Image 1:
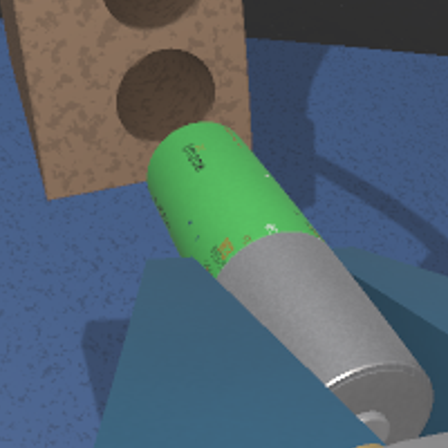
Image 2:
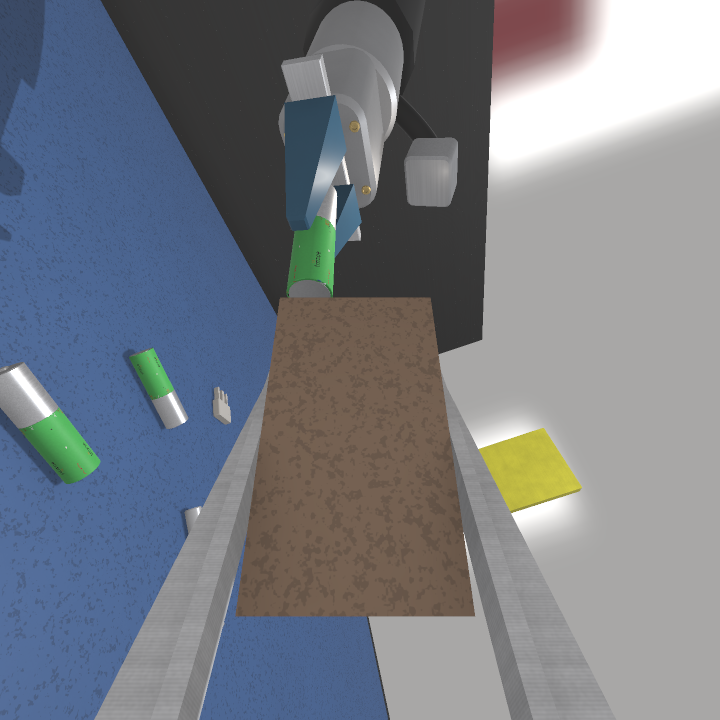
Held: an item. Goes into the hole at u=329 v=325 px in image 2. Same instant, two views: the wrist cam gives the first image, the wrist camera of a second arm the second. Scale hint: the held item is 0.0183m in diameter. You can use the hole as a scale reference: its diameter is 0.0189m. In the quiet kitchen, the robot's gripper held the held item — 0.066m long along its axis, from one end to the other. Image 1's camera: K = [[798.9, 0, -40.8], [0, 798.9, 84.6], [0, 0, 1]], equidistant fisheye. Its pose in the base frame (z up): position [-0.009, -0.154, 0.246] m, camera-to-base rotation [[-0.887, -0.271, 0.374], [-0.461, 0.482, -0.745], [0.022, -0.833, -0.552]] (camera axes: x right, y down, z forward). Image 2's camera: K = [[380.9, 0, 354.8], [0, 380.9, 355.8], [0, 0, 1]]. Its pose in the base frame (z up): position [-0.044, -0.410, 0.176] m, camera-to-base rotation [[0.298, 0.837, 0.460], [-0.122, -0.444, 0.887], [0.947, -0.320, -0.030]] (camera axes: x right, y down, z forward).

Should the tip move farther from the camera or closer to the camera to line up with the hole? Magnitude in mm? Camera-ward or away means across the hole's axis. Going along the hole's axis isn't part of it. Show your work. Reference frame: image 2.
Image 2: tip at (309, 295), hole at (329, 325)
Image 1: tip at (198, 171), hole at (166, 98)
Let g be the gap along the axis, d the offset away from image 2's camera, and s the offset to the right in image 2
s ≈ -8.4 mm
In image 2 it looks 11.6 mm out along the axis: 0.8 g - 0.6 d - 0.02 s = 11.6
In image 1 it looks -3.1 mm across the axis (right is positive): -0.93 d + 0.38 s = -3.1
Solving: g = 14.2 mm, d = -0.1 mm
Answer: farther, 0.1 mm

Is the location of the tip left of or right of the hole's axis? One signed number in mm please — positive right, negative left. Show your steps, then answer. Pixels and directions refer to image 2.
Tip at (309, 295), hole at (329, 325)
Gap along the axis ≈ 14.3 mm
Pushed straight in, it lands at (307, 323)
Its miss has a component of 22.3 px left
Scale that way ≈ 2.66 px/mm
Offset = 22.3 / 2.66 = 8.4 mm
Answer: -8.4
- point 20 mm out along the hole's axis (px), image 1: (198, 141)
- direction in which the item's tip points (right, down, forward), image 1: [-0.01, -0.32, 0.95]
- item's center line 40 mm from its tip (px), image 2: (315, 229)
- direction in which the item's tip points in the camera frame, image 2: [0.00, 0.84, -0.55]
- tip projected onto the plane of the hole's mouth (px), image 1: (176, 138)

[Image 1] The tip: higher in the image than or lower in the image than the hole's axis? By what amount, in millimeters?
lower, 8.0 mm

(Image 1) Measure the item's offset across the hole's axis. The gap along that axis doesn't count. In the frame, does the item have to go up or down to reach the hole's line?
It has to go up in the frame.
